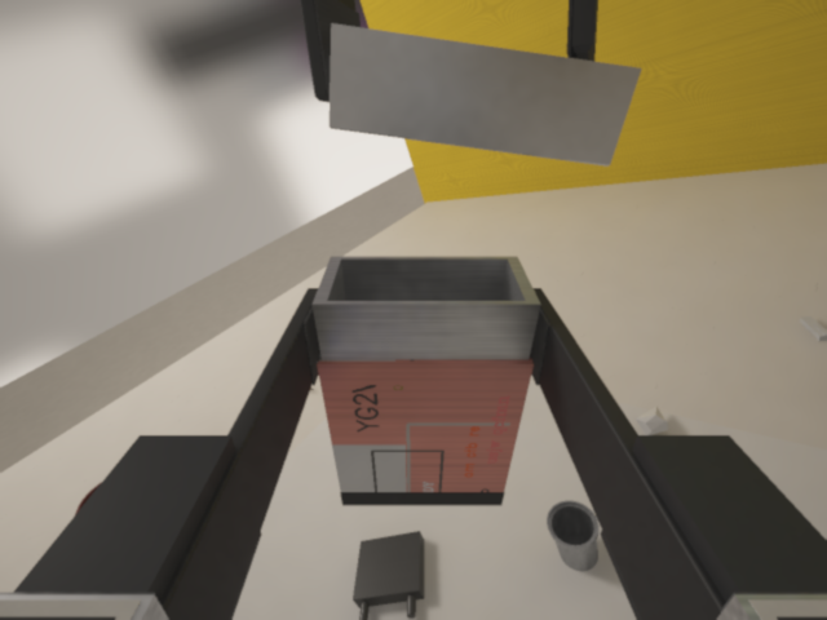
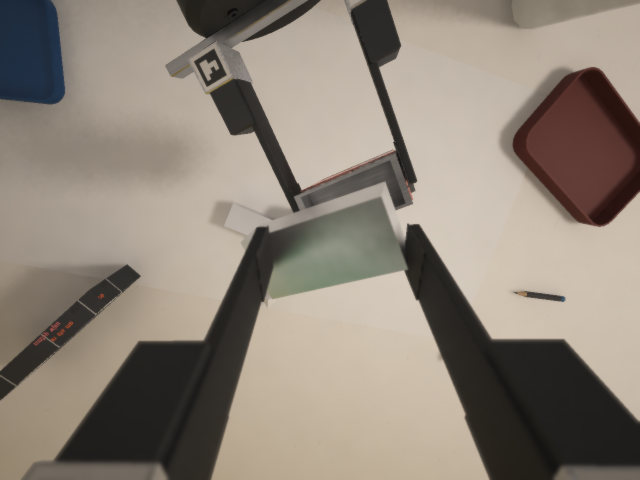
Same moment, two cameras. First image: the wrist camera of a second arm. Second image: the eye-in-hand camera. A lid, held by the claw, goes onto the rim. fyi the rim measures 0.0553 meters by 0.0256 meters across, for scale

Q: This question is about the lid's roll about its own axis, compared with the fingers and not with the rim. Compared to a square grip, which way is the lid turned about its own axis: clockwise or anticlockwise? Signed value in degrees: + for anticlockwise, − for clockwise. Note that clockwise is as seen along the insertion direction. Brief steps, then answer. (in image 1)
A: Across its leading end, its midline runs from (341, 126) to (584, 159)
Square in the fingers, that would run from (357, 126) to (593, 163)
So it's rolled about 23° anticlockwise
So: 23

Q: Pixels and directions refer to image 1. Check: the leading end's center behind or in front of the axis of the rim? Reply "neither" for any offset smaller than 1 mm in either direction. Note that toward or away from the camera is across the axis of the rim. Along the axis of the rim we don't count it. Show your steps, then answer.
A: Leading end at (464, 143), rim at (425, 278)
Gap along the axis ≈ 32.6 mm
Pushed straight on, it lands at (455, 266)
Its miss has a component of 12.9 px away from the viewer
Scale that way ≈ 1.76 px/mm
Offset = 12.9 / 1.76 = 7.3 mm
So: Behind

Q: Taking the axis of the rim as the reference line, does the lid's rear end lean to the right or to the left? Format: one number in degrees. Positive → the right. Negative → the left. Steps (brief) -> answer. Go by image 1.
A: Leading end at (464, 143)
10 mm back along its center line: (472, 95)
If it were straight, that would be at (467, 95)
The difference has a component of 5.0 px to the right
At about 4.52 px/mm, that's 5.0 / 4.52 = 1.1 mm
Its rear end leans asin(1.1 / 10) = 6° that way, so its leading end points to the left
So: 6

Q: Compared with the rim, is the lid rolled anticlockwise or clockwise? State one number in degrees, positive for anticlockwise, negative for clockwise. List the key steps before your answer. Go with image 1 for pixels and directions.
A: Across its leading end, its midline runs from (341, 126) to (584, 159)
Matched to the rim, that would run from (341, 126) to (582, 159)
So it's rolled about 2° clockwise
So: -2

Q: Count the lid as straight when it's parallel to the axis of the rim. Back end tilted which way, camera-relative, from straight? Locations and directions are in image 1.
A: Away from the camera.

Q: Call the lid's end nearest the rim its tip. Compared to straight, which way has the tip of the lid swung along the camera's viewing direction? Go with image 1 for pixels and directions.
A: Toward the camera

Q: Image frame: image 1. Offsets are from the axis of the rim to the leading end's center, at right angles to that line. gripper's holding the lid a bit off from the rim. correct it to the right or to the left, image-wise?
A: to the left

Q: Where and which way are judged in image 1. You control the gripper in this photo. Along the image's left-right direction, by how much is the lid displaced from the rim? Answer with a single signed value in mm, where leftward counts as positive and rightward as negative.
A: -8.3 mm
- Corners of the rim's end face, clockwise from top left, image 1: (330, 256), (517, 256), (540, 304), (312, 304)
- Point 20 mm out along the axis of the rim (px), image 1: (426, 205)
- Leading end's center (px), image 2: (329, 235)
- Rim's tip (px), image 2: (351, 200)
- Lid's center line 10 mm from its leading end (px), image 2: (323, 245)
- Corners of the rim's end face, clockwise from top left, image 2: (293, 196), (395, 154), (413, 204), (312, 240)
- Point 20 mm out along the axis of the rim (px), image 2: (346, 207)
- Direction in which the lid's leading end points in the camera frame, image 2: [0.26, -0.44, 0.86]
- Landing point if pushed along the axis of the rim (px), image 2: (340, 218)

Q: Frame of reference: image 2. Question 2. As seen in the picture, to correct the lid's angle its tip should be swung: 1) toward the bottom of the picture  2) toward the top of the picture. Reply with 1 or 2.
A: 1

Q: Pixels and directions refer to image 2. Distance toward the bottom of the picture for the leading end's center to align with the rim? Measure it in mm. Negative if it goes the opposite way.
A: -9.6

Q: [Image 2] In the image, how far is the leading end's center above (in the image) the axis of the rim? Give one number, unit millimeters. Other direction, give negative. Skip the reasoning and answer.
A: -9.6
